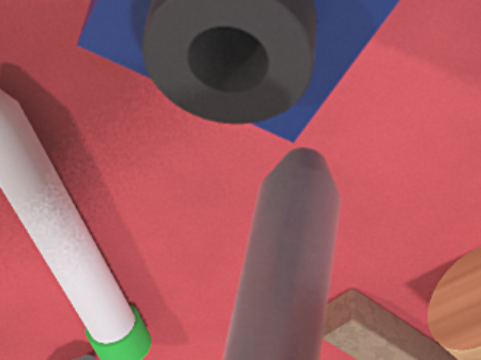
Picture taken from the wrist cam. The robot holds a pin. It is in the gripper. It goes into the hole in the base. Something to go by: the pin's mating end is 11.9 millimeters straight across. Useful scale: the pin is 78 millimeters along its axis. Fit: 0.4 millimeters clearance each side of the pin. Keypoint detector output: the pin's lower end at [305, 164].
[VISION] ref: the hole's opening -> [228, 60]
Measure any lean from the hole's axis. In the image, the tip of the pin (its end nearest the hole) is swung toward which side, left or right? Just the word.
right
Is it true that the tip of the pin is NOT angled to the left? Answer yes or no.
yes
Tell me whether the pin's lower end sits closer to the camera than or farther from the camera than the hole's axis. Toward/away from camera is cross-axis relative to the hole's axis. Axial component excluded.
Farther
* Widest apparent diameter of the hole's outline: 83 px
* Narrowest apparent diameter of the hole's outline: 65 px
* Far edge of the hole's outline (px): [225, 92]
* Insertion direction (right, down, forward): [0.03, -0.77, 0.64]
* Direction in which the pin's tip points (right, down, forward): [0.10, -0.76, 0.64]
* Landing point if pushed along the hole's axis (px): [311, 84]
